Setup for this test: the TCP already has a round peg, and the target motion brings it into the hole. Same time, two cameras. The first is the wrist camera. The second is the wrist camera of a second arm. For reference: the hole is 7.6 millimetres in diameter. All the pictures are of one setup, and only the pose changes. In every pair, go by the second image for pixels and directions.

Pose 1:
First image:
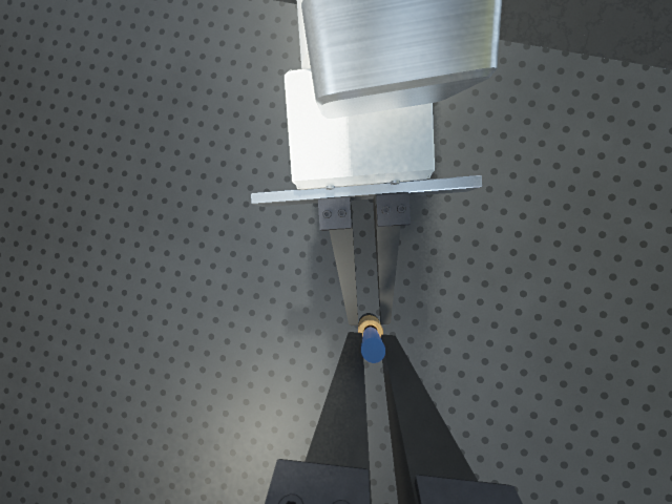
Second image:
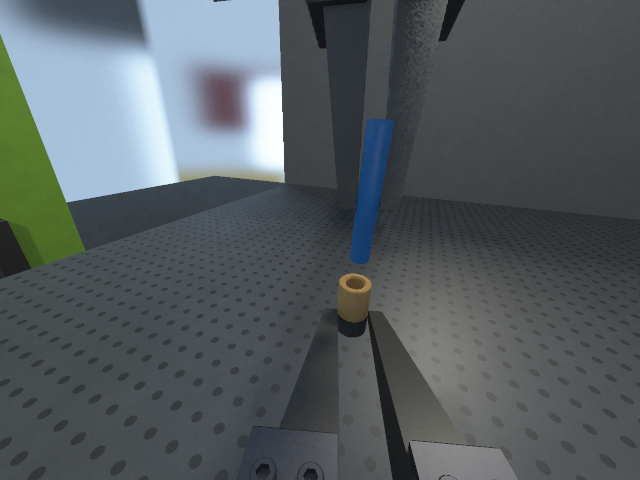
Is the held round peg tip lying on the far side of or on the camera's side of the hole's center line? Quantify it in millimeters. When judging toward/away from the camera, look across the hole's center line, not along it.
1.5 mm to the camera's side

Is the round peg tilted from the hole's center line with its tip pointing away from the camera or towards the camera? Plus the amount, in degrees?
8° away

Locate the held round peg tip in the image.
[359, 257]

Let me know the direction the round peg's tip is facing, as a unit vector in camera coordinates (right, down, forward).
[-0.03, 0.82, 0.57]

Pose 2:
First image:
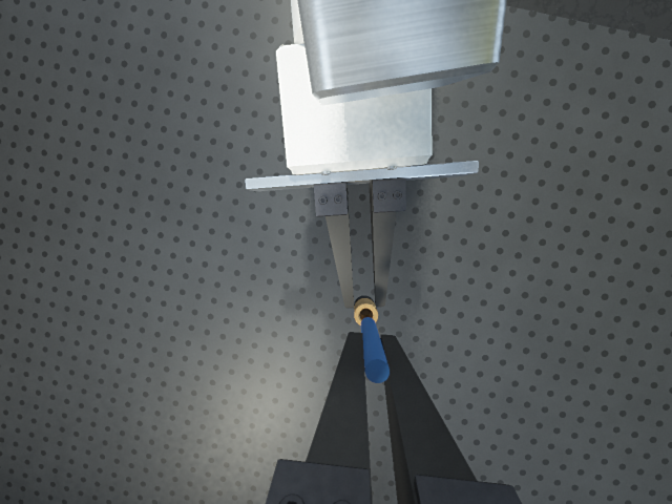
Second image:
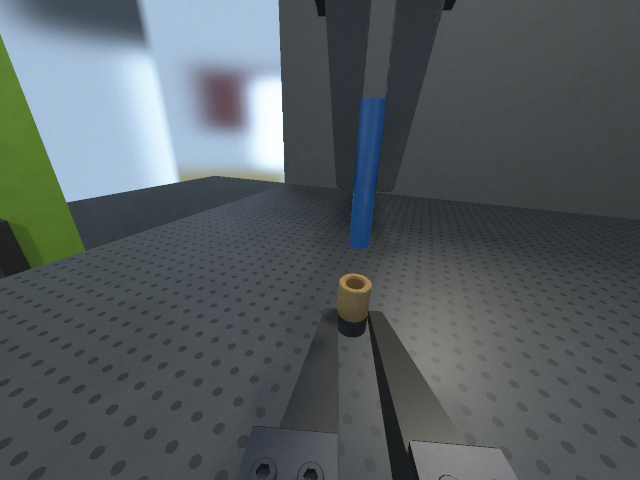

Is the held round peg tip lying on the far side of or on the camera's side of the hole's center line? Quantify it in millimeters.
0.0 mm

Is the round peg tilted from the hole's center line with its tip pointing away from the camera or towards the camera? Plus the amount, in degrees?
0°

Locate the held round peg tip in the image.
[359, 244]

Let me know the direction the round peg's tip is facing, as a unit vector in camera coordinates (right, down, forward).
[-0.02, 0.89, 0.45]

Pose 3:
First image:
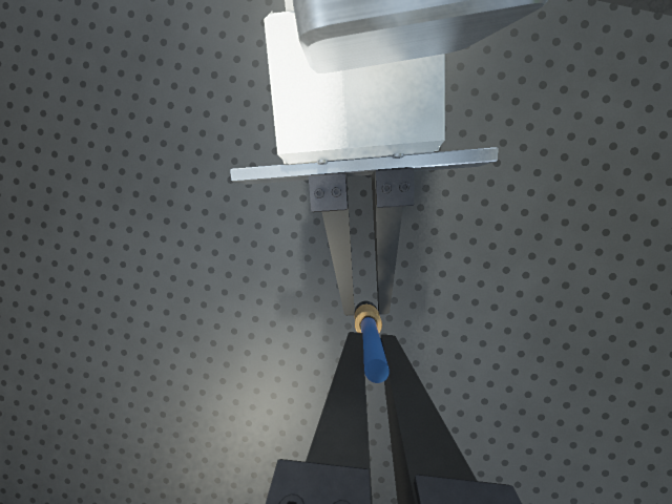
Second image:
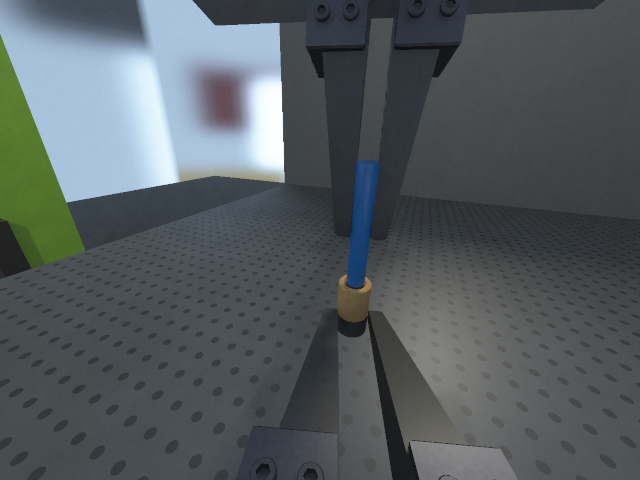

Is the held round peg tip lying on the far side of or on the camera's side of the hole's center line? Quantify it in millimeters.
0.1 mm to the far side

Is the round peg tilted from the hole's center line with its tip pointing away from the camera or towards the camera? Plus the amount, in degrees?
0°

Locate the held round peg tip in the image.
[355, 281]

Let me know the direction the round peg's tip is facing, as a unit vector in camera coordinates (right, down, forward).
[-0.02, 0.89, 0.45]

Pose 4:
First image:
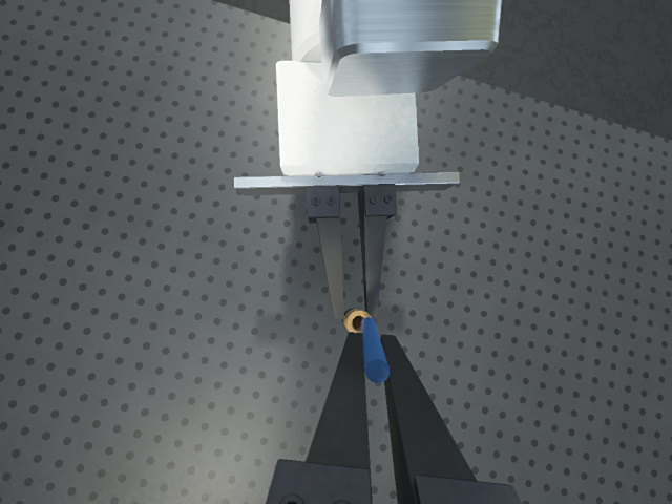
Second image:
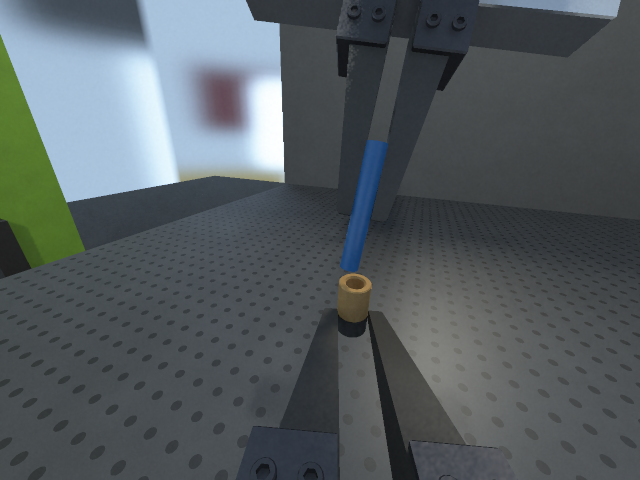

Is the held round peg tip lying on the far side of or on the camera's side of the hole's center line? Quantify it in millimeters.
0.1 mm to the far side

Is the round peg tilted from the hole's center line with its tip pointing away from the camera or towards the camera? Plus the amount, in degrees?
12° towards

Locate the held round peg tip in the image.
[348, 267]

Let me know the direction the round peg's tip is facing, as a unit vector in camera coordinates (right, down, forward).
[-0.18, 0.95, 0.28]

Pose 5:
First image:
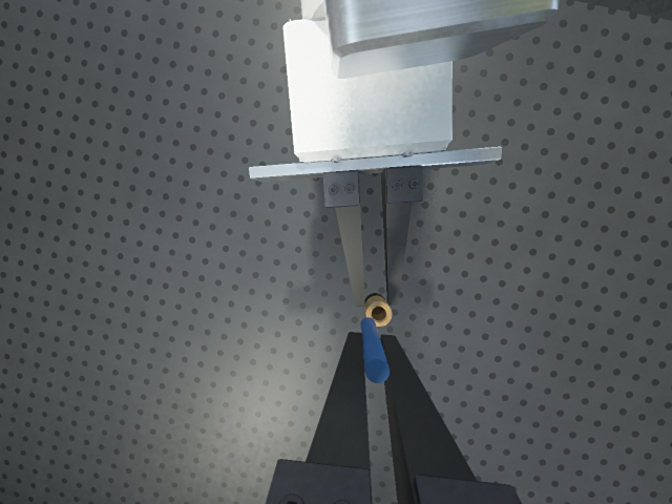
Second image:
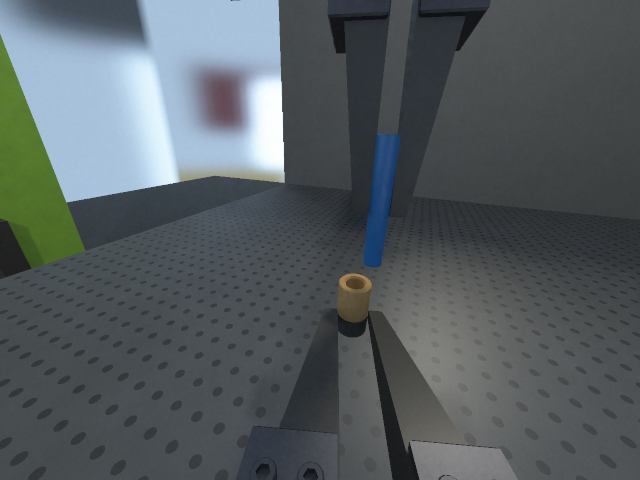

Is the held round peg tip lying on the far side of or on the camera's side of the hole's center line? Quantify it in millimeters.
3.8 mm to the far side

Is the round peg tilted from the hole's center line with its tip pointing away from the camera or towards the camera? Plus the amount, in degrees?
0°

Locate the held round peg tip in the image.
[372, 262]

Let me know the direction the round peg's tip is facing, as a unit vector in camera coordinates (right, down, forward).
[-0.02, 0.89, 0.45]

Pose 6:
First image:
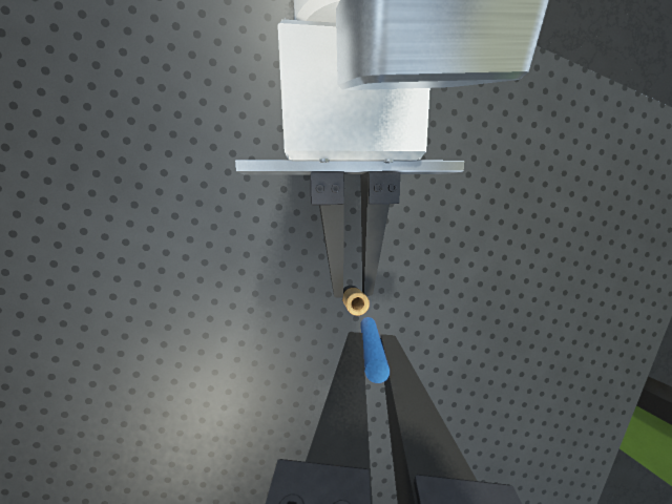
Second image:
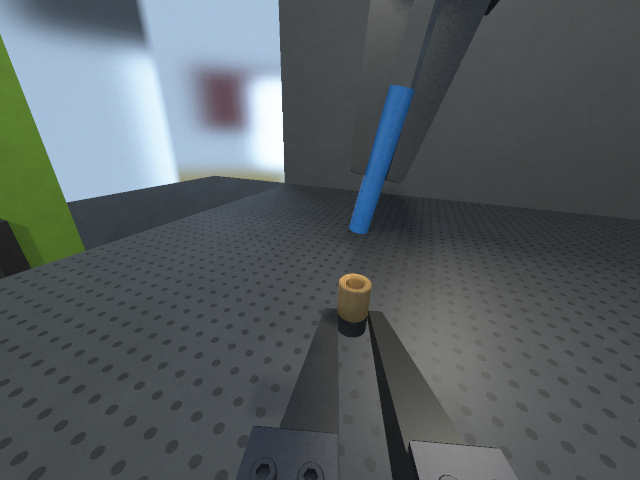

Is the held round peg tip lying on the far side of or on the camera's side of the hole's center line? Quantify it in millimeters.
4.6 mm to the far side

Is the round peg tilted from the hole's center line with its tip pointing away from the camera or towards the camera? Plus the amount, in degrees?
1° away

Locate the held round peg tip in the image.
[358, 229]

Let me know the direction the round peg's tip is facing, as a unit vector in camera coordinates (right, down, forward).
[-0.20, 0.85, 0.49]
